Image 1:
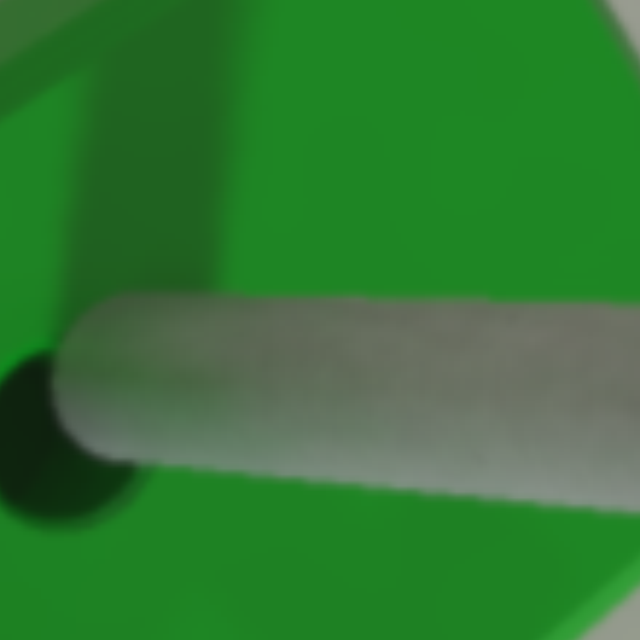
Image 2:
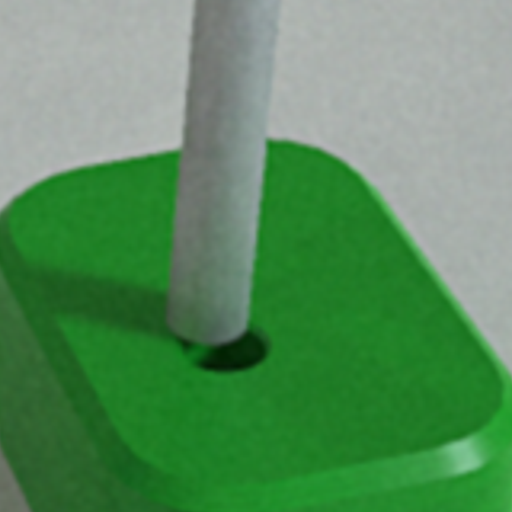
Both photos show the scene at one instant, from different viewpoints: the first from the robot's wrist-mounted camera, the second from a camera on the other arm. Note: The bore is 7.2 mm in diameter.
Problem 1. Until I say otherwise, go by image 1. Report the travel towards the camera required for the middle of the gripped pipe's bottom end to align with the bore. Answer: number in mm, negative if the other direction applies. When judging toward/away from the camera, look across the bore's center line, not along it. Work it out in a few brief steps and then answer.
Image 1: leading end at [133, 376], bore at [69, 432]
Image 2: leading end at [206, 320], bore at [223, 344]
Let g be the gap along the axis, d the offset away from image 1's camera, and s the offset downward in image 1
s ≈ -2.1 mm
In image 1 it looks 2.6 mm out along the axis: 0.38 g + 0.92 d + 0.02 s = 2.6
In image 2 it looks 2.1 mm out along the axis: 0.81 g + 0.57 d - 0.12 s = 2.1
Solving: g = 0.4 mm, d = 2.7 mm
Answer: 2.7
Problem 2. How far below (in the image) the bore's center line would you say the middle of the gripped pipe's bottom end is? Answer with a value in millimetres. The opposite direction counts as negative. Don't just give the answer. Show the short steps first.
Leading end at [133, 376], bore at [69, 432]
Gap along the axis ≈ 0.4 mm
Pushed straight in, it lands at [129, 376]
Its miss has a component of 51.4 px up in the image
Scale that way ≈ 24.21 px/mm
Offset = 51.4 / 24.21 = 2.1 mm
Answer: -2.1
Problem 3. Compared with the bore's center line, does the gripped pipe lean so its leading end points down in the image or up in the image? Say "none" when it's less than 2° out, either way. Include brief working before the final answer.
Leading end at [133, 376]
30 mm back along its center line: [493, 398]
If it were straight, that would be at [480, 346]
The difference has a component of 52.3 px down in the image
At about 28.0 px/mm, that's 52.3 / 28.0 = 1.9 mm
Its back end leans asin(1.9 / 30) = 4° that way, so its leading end points up in the image
Answer: up
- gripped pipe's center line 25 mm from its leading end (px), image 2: [230, 71]
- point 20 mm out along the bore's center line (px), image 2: [228, 146]
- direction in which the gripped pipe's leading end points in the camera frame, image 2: [-0.01, 0.81, 0.59]
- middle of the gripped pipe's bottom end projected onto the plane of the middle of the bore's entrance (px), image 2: [206, 324]
